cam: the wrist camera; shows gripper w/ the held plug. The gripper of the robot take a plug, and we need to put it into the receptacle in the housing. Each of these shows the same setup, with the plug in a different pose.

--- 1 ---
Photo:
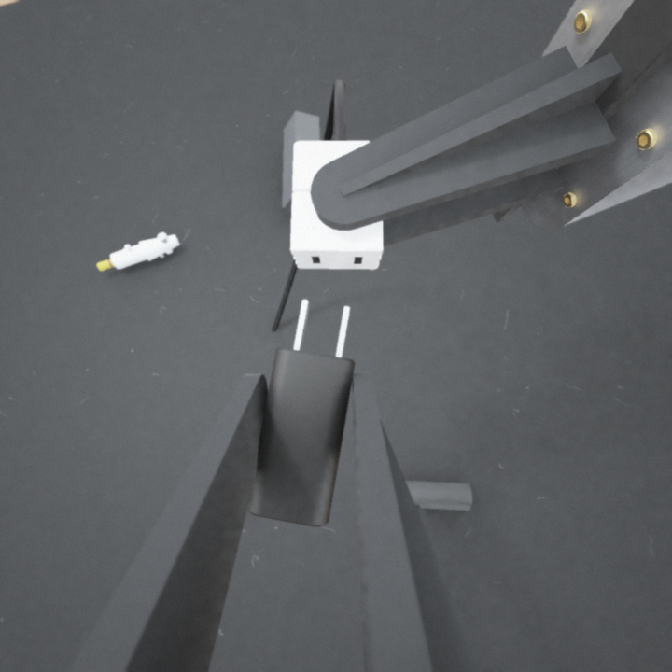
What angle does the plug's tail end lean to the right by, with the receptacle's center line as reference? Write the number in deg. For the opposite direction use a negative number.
-9
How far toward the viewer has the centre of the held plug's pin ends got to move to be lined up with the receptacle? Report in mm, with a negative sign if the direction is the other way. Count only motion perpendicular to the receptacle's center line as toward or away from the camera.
4
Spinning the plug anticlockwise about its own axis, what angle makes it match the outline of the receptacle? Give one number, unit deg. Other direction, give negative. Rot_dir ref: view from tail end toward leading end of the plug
0
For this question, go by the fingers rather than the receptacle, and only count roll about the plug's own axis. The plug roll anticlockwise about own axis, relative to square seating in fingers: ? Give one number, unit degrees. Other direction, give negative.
0
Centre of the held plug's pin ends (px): [326, 304]
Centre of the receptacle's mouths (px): [337, 260]

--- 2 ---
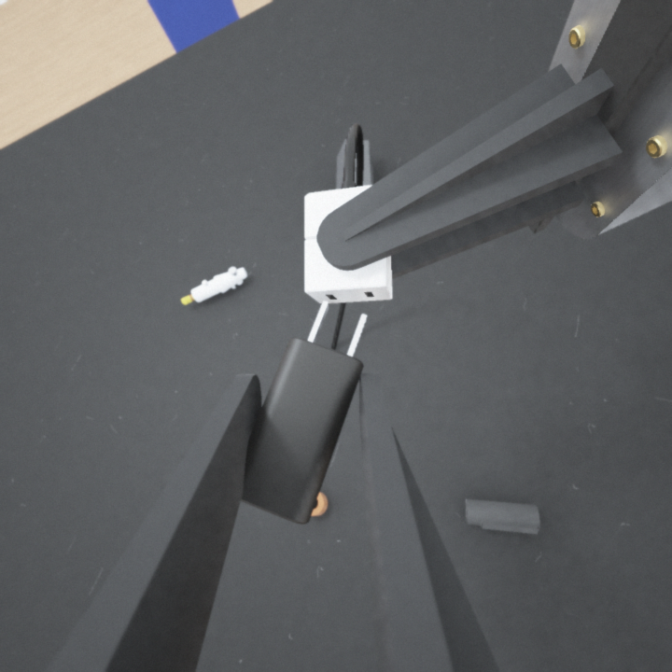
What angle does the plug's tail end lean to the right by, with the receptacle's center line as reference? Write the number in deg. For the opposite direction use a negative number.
-20
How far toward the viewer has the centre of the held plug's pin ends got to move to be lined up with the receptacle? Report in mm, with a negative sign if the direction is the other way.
-3
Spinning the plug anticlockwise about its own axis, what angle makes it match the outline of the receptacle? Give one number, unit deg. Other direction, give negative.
13
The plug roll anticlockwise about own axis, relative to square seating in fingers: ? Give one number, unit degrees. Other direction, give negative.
-1
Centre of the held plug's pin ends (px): [345, 310]
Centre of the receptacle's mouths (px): [350, 295]

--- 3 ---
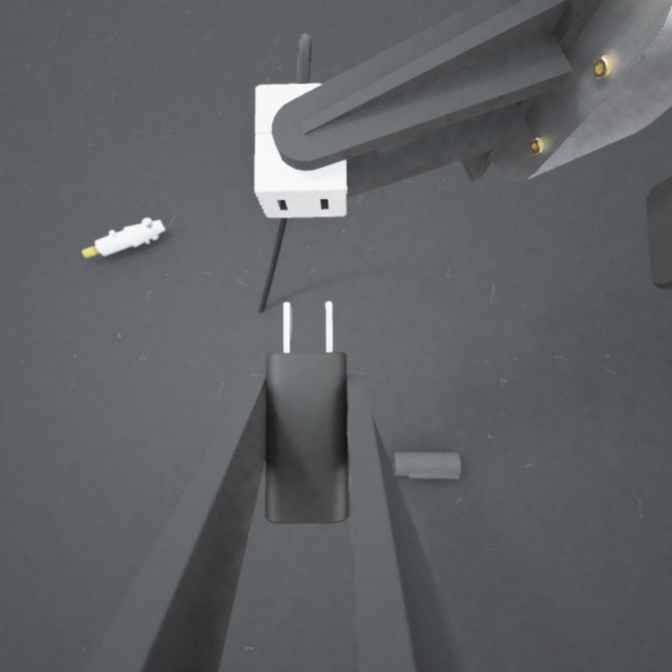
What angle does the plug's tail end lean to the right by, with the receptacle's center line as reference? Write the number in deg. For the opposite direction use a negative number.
0
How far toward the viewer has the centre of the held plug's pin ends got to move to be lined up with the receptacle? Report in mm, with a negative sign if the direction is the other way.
6
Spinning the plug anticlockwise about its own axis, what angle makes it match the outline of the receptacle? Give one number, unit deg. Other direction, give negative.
0
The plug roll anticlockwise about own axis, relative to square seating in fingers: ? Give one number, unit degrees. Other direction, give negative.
0
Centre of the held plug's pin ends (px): [308, 303]
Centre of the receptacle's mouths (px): [303, 204]

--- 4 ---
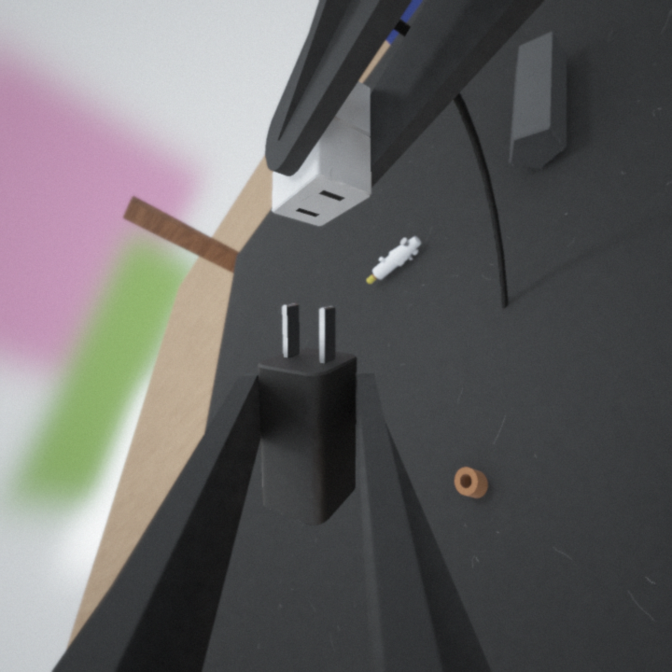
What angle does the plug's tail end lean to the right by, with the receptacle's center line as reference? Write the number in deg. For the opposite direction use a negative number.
1
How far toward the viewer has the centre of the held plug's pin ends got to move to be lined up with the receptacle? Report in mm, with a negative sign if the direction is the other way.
4
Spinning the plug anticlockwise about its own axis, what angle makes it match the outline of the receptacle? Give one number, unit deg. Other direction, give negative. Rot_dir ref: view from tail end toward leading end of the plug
25
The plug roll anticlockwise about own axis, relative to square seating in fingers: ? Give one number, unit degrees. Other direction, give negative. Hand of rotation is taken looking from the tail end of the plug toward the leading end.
29
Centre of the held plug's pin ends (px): [308, 305]
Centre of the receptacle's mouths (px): [319, 204]

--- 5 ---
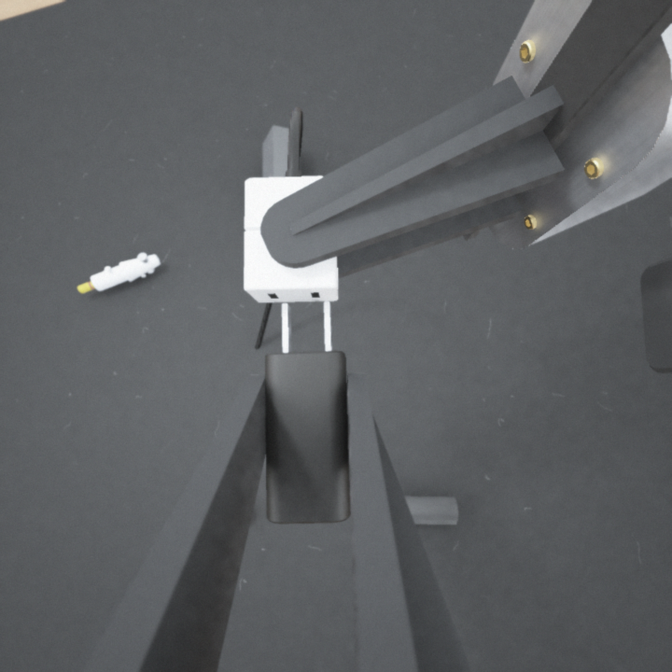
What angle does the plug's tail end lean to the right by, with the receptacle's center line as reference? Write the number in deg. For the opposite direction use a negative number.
1
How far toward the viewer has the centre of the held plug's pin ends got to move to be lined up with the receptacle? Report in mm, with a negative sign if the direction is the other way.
4
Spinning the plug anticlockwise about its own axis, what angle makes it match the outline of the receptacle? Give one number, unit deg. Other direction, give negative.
-2
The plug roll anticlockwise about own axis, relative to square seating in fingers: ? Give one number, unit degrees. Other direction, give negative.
2
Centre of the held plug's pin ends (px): [306, 303]
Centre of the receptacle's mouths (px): [294, 295]

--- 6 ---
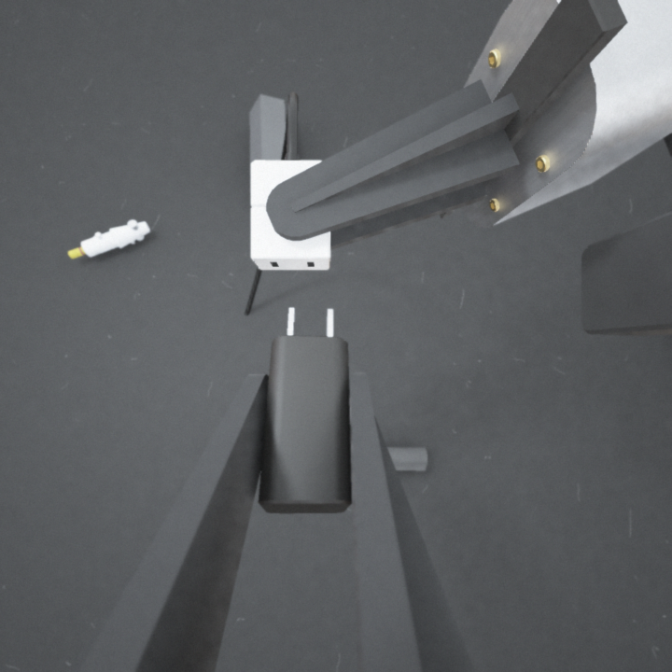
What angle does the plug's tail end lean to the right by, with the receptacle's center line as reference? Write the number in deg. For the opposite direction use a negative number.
-2
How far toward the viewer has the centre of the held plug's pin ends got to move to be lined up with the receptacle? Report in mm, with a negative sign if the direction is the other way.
-6
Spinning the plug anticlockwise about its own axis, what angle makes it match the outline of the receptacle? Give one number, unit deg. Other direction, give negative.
3
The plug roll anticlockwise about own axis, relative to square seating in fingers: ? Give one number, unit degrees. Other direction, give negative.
-6
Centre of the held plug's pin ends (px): [311, 312]
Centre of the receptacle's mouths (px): [292, 264]

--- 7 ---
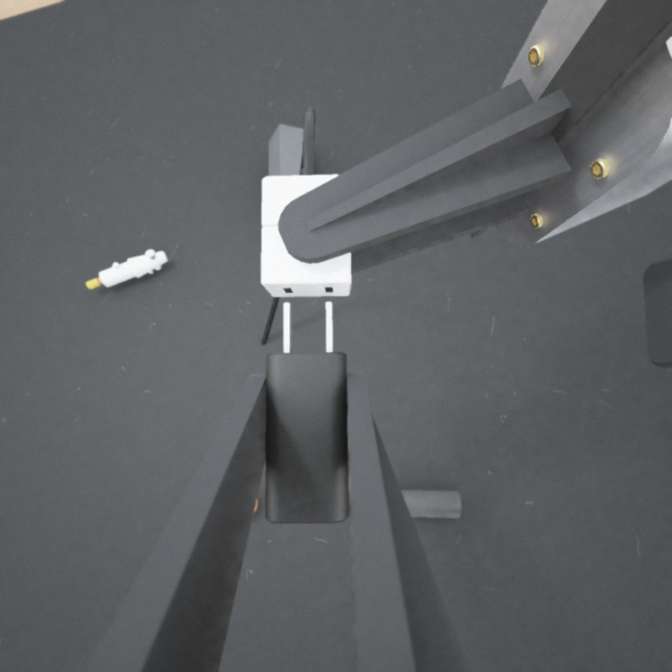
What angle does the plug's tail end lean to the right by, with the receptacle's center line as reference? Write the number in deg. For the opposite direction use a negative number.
0
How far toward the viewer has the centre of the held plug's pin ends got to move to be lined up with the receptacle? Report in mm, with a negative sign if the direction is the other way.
0
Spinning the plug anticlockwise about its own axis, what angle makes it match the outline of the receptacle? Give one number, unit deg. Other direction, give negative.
0
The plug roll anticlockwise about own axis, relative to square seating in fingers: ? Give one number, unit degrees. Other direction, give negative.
0
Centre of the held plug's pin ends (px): [308, 303]
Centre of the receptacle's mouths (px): [308, 290]

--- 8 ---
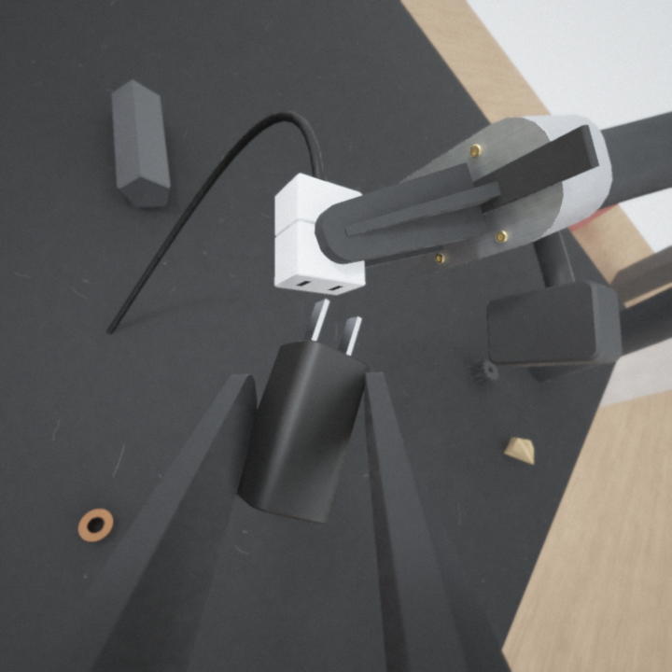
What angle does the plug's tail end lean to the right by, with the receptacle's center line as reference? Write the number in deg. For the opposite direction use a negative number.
-18
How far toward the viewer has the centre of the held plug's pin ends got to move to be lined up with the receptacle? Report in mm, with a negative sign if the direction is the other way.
-6
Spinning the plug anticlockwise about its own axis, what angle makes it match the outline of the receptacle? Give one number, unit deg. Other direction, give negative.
-3
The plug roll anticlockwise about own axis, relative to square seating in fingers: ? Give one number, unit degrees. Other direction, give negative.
-34
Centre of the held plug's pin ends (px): [339, 309]
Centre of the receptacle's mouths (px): [319, 286]
